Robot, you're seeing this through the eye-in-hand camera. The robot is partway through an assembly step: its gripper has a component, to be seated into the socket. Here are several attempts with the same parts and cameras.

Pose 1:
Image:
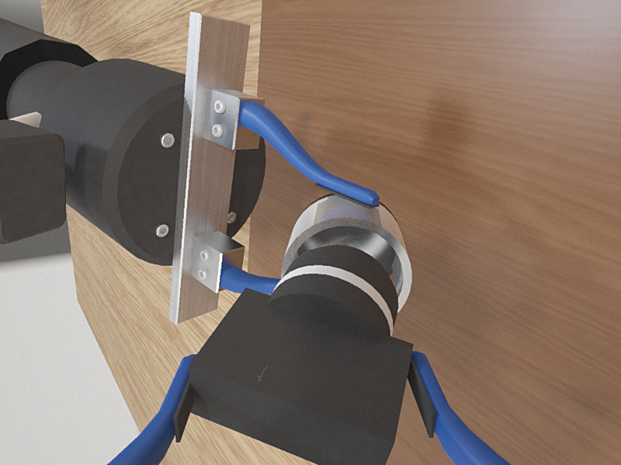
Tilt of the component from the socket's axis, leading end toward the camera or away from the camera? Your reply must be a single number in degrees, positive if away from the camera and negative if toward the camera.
-10
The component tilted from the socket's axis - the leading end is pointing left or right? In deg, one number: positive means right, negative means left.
14
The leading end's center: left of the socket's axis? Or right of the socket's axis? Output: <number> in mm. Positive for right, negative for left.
-0.2
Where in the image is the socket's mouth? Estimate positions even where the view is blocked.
(345, 279)
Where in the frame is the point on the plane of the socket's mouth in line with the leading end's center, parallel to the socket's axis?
(345, 277)
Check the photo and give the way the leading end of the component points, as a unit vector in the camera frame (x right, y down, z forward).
[0.32, -0.50, 0.81]
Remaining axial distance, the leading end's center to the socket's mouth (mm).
3.7 mm

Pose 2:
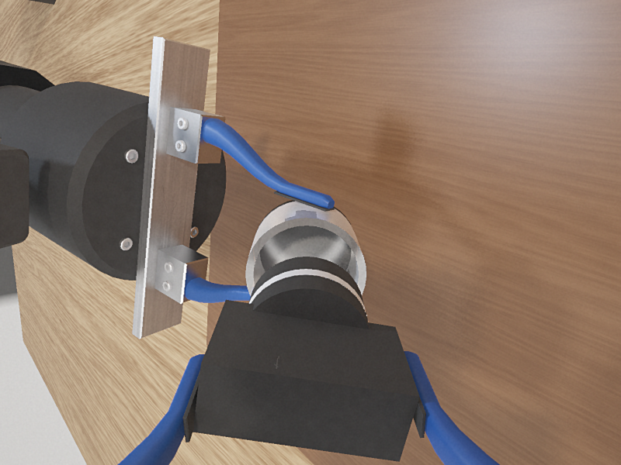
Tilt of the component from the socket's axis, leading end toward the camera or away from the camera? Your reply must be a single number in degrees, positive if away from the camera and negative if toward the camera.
-1
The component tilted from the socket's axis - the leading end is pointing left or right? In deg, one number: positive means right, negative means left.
1
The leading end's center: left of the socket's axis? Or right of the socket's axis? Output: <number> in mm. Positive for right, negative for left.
-0.1
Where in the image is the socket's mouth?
(306, 275)
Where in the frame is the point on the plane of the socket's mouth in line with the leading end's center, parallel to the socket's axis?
(306, 283)
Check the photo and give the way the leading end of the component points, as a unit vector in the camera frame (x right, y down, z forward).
[0.00, -0.32, 0.95]
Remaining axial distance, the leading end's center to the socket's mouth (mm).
10.7 mm

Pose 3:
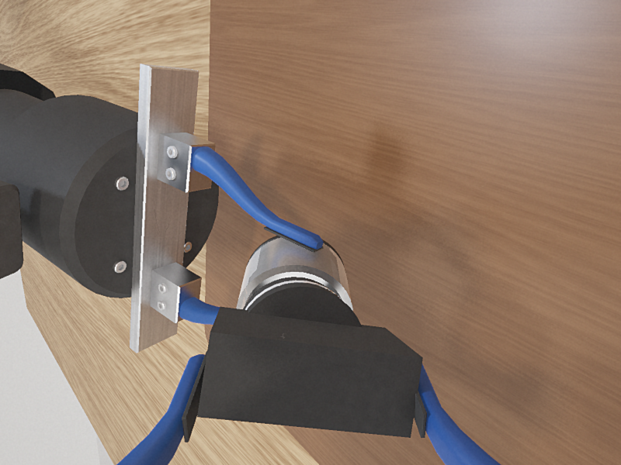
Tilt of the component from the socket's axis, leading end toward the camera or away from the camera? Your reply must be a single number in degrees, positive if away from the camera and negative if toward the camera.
21
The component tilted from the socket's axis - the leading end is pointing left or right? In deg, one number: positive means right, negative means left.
-5
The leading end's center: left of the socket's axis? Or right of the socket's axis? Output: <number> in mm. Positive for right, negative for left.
-0.6
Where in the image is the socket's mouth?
(294, 317)
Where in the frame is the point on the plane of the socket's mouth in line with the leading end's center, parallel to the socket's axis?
(292, 306)
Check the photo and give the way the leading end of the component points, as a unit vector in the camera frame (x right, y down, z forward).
[-0.12, -0.02, 0.99]
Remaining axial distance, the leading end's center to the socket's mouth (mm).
11.2 mm

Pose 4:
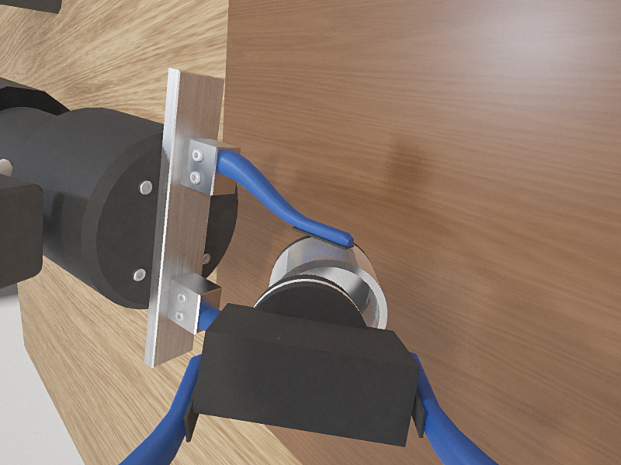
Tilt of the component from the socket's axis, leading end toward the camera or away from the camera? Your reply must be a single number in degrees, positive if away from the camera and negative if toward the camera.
14
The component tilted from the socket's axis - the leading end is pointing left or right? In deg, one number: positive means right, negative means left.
-1
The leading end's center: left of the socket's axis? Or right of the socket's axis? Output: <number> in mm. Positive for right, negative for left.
-6.0
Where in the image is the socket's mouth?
(326, 316)
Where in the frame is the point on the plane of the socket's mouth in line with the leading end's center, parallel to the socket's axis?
(304, 314)
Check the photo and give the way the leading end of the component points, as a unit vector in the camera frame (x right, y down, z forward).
[-0.02, -0.05, 1.00]
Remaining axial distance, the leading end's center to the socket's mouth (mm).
6.0 mm
